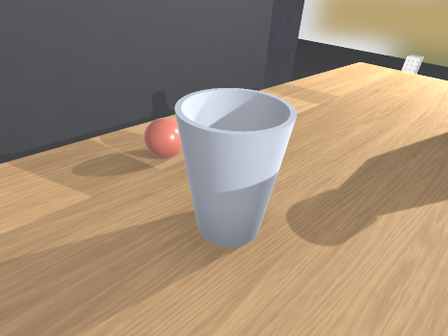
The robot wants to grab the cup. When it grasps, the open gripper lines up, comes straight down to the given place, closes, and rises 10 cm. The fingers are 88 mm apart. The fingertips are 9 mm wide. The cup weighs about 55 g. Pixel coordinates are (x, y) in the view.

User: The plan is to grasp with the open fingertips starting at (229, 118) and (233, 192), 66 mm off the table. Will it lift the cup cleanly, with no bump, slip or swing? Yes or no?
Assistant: Yes
